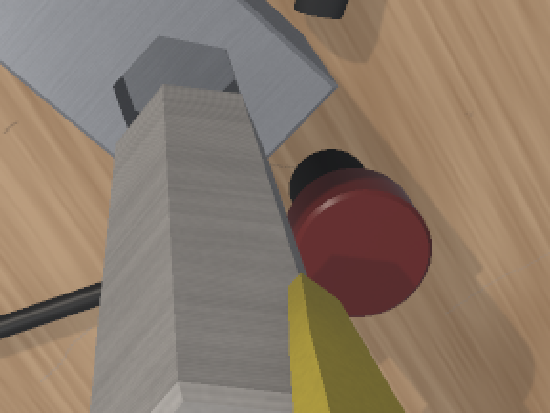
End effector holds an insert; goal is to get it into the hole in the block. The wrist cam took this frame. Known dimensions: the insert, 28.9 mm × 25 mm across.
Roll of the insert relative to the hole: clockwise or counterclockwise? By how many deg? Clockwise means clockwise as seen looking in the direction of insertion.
counterclockwise, 4°
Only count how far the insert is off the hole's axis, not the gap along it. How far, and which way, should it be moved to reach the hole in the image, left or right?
1 mm left
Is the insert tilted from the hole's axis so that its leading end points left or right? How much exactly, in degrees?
0°
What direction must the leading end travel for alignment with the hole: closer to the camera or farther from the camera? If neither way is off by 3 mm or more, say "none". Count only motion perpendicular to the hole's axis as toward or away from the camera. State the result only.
none
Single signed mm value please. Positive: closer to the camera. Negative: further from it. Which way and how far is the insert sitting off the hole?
-1
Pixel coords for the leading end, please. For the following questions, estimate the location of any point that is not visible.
(192,151)
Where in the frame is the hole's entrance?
(179,99)
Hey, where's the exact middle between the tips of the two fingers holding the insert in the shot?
(223,383)
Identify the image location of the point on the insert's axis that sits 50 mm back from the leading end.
(206,265)
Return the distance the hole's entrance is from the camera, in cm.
22.2 cm
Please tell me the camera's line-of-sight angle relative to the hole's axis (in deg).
16°
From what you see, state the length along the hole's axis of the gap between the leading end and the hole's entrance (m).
0.031 m
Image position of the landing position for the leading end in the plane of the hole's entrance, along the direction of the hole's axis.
(185,104)
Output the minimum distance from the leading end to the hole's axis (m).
0.002 m
